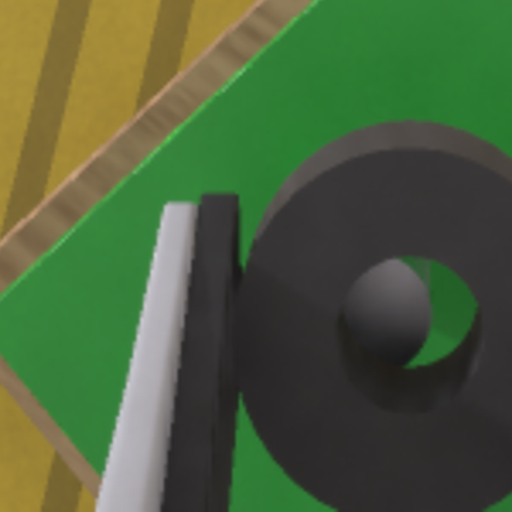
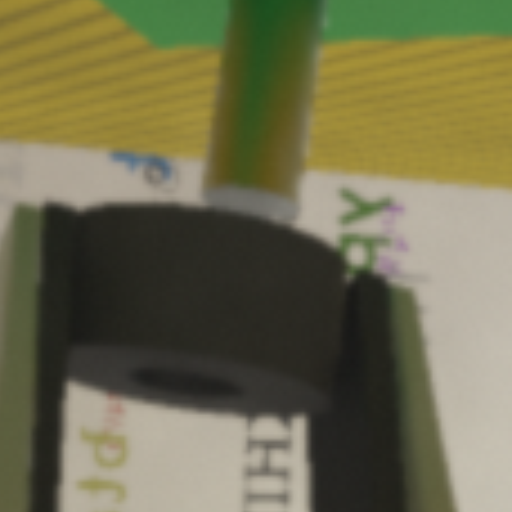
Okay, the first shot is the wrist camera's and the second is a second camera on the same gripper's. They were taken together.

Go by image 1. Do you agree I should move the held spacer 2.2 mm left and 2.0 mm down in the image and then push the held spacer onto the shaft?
Yes. It's already straight, so go ahead.
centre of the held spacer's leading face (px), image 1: (409, 293)
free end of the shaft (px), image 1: (375, 314)
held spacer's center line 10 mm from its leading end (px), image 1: (409, 333)
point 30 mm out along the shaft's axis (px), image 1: (366, 466)
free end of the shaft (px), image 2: (249, 203)
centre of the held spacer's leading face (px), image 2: (206, 244)
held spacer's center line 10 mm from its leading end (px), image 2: (185, 379)
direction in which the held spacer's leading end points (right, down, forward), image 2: [0.15, -0.93, 0.33]
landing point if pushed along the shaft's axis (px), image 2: (212, 203)
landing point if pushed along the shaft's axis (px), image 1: (409, 280)
